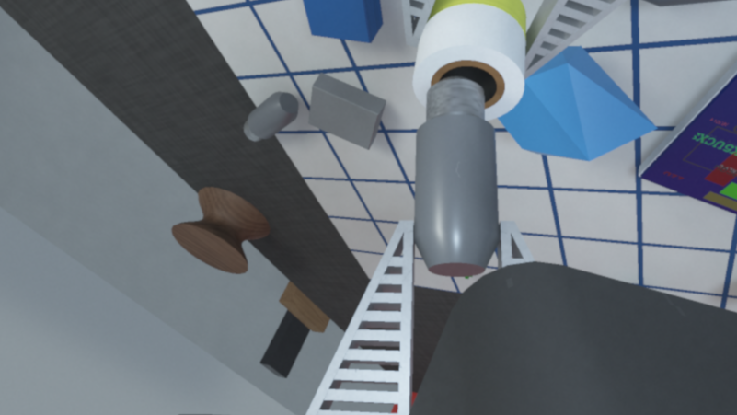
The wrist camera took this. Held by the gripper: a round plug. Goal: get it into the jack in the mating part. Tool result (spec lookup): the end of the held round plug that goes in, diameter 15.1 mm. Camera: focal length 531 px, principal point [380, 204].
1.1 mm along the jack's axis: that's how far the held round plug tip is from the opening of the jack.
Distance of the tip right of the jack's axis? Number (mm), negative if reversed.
-3.2
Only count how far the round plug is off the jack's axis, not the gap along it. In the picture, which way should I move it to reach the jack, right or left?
right
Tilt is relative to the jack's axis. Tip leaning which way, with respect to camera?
Toward the camera.
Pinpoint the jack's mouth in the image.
[467, 87]
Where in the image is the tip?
[455, 88]
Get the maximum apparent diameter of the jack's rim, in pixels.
59
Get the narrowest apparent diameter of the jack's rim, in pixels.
40
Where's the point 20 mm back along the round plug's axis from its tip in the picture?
[455, 156]
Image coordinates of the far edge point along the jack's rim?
[464, 106]
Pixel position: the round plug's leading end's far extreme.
[453, 99]
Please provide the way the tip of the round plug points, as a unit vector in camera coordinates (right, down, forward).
[0.04, -0.93, 0.36]
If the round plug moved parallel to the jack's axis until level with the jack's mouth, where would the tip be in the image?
[455, 85]
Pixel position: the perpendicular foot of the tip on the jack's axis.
[467, 90]
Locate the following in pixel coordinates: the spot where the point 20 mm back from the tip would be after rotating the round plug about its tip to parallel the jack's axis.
[447, 149]
